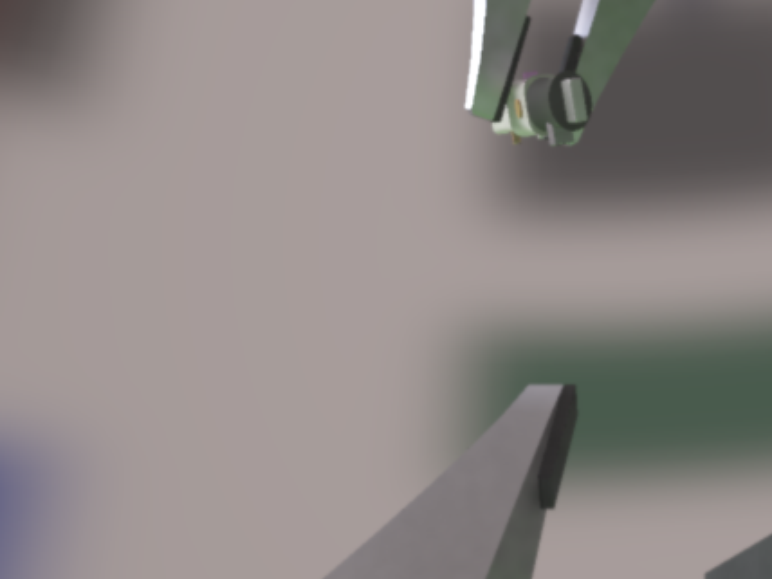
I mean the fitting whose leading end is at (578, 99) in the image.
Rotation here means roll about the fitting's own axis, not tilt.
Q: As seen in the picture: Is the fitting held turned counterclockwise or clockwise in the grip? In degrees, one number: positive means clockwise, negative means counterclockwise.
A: -26
